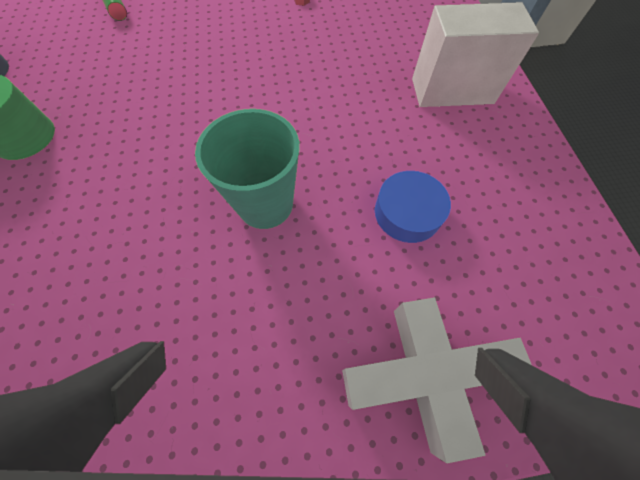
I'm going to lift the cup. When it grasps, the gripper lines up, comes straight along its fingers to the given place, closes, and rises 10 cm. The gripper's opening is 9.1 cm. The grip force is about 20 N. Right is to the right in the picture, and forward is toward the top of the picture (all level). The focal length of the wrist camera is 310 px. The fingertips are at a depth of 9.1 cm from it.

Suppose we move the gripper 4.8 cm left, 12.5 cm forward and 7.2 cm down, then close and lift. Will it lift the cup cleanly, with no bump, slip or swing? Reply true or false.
true

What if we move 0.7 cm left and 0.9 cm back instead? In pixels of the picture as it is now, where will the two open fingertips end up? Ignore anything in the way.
[134, 389] and [457, 396]

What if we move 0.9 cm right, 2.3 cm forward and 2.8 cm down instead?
[229, 298] and [453, 303]

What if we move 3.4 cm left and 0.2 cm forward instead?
[52, 347] and [358, 354]
